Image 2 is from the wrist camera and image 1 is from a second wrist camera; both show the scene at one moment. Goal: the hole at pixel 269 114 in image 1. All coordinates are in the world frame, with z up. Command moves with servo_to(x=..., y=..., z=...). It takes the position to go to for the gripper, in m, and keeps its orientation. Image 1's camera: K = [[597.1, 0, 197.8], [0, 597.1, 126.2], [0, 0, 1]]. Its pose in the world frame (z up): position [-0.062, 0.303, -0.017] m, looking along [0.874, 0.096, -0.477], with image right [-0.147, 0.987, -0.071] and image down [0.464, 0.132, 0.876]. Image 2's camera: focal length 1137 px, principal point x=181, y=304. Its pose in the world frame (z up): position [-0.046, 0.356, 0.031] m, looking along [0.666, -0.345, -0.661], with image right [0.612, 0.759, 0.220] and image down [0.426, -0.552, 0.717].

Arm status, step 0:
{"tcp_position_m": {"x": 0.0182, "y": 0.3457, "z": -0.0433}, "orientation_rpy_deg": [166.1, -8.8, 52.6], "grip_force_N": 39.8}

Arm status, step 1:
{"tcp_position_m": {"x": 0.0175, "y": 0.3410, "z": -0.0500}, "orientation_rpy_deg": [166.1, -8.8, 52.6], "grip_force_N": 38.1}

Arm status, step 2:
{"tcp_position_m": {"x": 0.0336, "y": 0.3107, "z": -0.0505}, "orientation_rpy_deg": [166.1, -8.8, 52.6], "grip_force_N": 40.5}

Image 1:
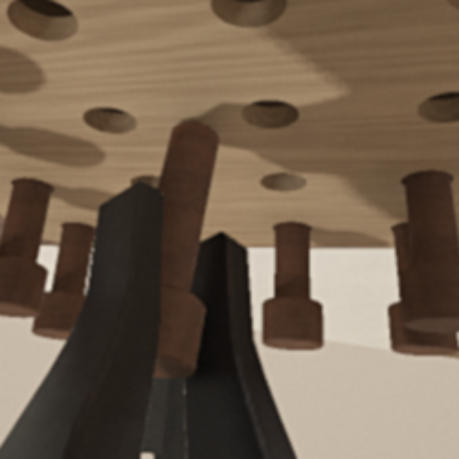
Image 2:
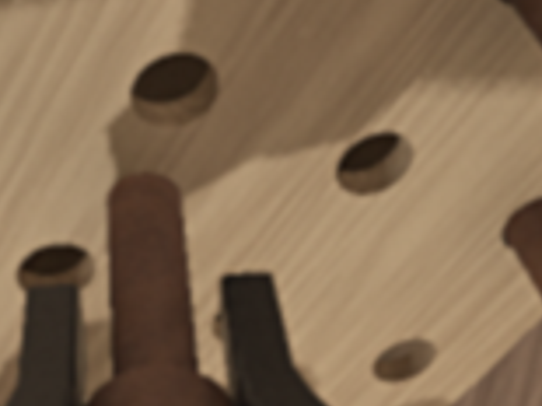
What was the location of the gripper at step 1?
{"x": 0.0175, "y": 0.3410, "z": -0.0500}
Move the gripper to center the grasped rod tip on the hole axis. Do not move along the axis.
servo_to(x=0.0254, y=0.3224, z=-0.0505)
